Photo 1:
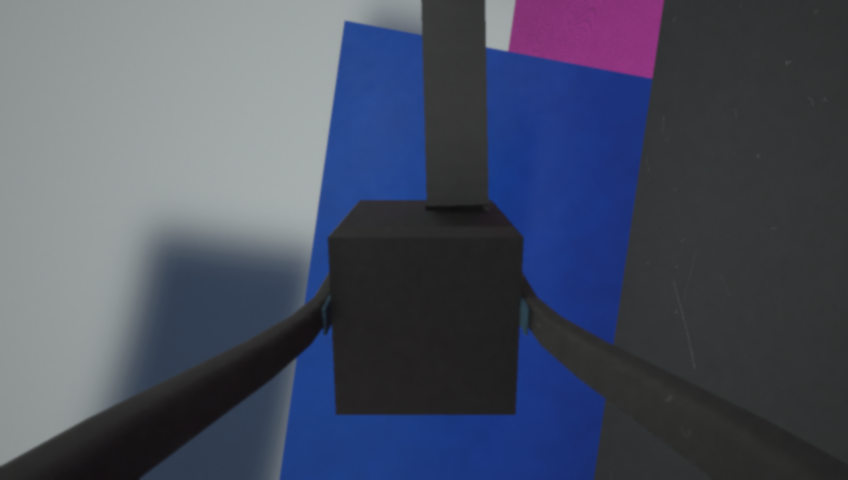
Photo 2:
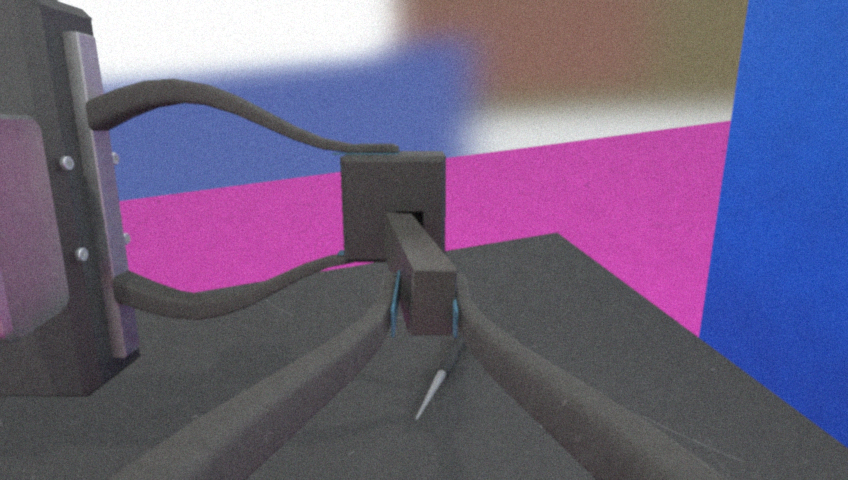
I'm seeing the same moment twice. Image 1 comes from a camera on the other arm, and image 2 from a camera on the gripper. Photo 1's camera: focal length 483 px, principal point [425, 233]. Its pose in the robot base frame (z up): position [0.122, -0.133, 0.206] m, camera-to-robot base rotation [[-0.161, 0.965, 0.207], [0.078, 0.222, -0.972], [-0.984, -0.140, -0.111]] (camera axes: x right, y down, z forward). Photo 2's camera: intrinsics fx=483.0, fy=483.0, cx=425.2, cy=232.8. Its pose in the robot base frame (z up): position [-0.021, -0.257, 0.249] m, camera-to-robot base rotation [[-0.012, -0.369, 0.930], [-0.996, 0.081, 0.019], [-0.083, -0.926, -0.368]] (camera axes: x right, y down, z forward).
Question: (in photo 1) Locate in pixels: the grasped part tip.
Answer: [457, 206]

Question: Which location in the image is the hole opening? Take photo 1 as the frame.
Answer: [456, 207]

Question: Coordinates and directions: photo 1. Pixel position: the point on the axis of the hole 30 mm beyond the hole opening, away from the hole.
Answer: [458, 78]

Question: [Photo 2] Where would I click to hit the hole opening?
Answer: [410, 231]

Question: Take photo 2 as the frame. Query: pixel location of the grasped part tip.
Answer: [397, 232]

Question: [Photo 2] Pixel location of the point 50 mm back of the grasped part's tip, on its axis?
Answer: [415, 268]

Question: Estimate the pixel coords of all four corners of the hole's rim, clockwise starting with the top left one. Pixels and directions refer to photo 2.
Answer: [396, 212], [422, 212], [423, 250], [397, 251]

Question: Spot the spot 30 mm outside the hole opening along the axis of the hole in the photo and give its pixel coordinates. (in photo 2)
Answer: [406, 253]

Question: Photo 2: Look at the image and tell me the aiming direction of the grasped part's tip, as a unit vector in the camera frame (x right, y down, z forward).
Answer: [-0.15, -0.18, 0.97]

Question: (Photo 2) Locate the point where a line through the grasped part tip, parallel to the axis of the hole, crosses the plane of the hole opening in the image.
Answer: [397, 232]

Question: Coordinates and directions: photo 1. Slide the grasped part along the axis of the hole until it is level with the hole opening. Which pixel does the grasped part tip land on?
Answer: [457, 210]

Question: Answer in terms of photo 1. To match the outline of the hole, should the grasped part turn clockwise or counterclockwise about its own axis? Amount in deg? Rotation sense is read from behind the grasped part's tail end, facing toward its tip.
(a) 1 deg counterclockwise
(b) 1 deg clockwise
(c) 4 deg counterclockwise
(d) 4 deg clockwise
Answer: c

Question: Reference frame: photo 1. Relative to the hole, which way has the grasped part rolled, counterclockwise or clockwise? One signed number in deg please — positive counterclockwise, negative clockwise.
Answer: -4

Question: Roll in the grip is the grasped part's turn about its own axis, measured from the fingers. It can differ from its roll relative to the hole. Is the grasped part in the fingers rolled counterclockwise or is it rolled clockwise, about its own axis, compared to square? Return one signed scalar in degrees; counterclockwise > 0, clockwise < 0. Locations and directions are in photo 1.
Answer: -3

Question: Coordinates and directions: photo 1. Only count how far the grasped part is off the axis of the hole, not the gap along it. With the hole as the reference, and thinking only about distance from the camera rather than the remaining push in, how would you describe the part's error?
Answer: Closer to the camera than the target

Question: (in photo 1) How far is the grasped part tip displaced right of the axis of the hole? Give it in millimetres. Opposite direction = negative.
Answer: 0

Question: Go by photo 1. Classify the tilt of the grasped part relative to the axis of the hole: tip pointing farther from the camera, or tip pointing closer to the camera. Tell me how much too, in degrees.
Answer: Closer, 9 deg

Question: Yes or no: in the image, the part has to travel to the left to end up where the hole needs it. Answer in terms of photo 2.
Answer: No

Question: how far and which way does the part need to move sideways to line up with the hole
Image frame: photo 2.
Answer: 5 mm right
